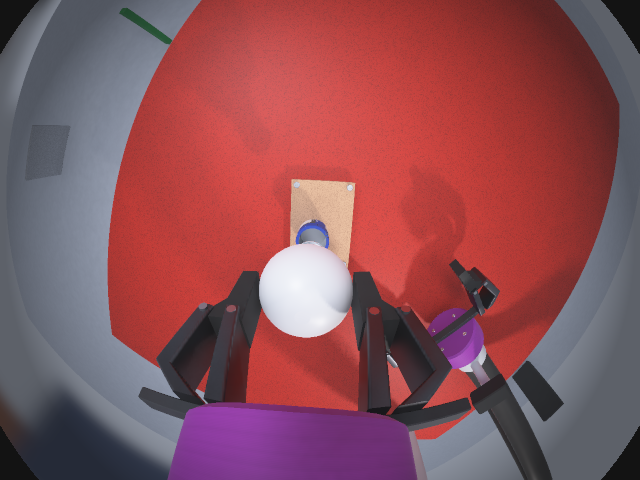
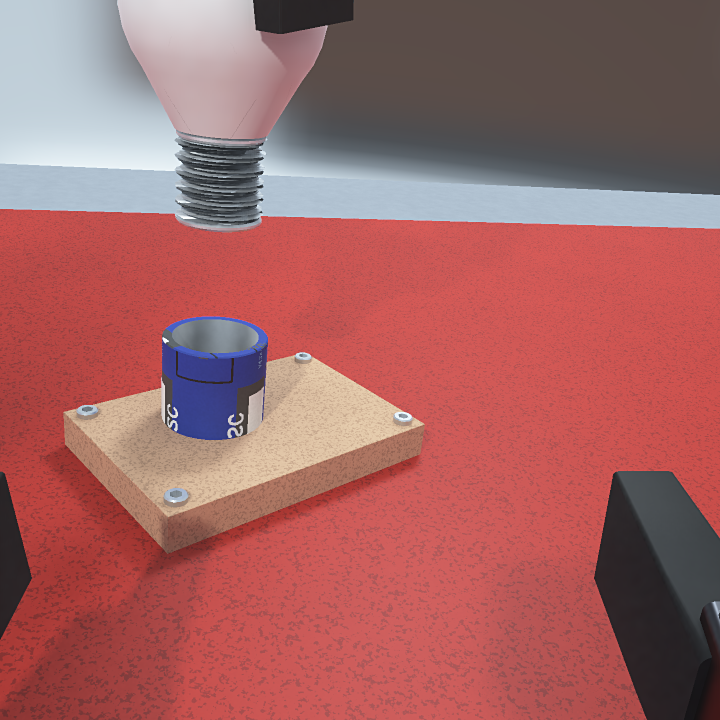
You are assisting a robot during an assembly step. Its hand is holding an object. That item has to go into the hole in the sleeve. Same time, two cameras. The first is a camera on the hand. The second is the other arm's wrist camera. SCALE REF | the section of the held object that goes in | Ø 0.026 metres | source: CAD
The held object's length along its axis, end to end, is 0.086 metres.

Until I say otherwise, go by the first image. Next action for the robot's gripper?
It's lined up and straight, so slide it straight in.
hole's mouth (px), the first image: [312, 241]
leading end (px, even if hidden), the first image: [310, 255]
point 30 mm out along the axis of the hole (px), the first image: [311, 252]
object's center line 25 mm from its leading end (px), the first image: [308, 267]
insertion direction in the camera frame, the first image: [0.00, -0.29, 0.96]
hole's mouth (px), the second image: [215, 335]
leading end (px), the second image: [218, 221]
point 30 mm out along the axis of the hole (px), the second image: [218, 242]
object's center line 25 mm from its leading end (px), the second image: [221, 134]
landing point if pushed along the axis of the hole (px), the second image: [214, 335]
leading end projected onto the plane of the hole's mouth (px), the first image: [312, 241]
